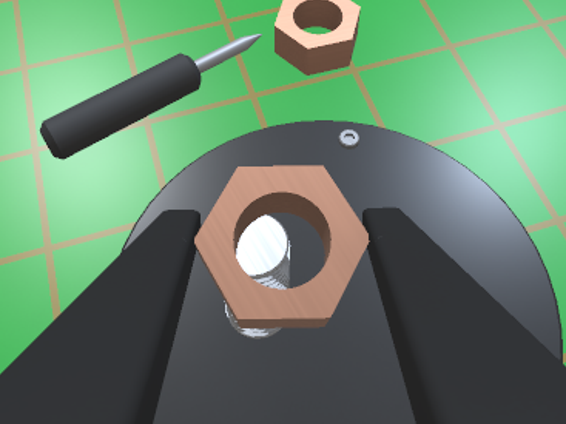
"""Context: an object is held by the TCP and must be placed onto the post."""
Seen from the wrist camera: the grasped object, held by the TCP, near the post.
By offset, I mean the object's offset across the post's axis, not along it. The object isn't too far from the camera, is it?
No, it isn't.
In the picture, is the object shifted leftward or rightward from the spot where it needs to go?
It's shifted rightward.
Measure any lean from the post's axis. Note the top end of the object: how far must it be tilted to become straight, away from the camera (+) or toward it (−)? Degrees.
14°
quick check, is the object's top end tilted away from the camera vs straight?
no
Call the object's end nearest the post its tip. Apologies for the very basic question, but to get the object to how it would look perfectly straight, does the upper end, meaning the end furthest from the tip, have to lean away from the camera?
Yes
